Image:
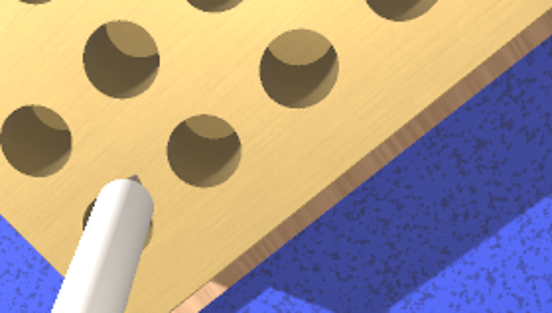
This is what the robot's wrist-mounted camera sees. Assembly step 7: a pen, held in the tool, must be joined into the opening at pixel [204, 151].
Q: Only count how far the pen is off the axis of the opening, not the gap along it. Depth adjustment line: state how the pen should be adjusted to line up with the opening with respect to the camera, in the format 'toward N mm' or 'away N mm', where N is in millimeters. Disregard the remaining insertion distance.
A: away 5 mm
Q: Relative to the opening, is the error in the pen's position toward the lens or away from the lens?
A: Toward the lens
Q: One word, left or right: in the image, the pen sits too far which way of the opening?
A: left
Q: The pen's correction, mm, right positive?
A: 12 mm
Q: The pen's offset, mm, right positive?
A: -12 mm
